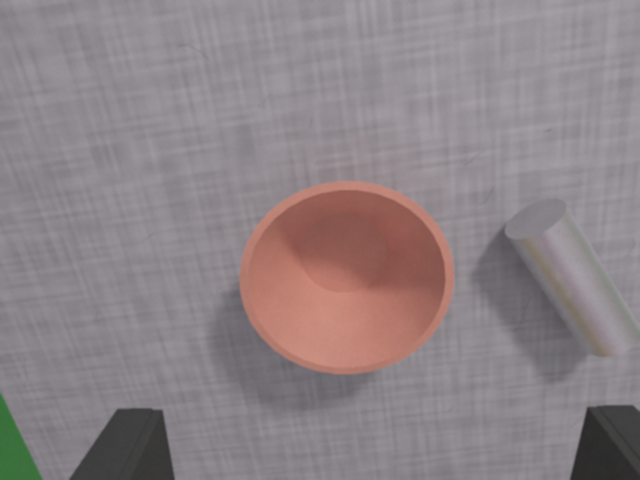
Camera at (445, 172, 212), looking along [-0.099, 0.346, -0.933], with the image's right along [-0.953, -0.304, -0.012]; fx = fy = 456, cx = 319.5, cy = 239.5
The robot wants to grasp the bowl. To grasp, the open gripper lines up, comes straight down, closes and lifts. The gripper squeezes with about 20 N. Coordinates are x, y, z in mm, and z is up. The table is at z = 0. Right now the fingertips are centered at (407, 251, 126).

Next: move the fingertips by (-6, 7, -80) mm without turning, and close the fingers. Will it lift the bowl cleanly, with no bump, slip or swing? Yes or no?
No

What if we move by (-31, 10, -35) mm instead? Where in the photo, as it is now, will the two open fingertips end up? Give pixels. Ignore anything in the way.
(290, 409) and (593, 407)
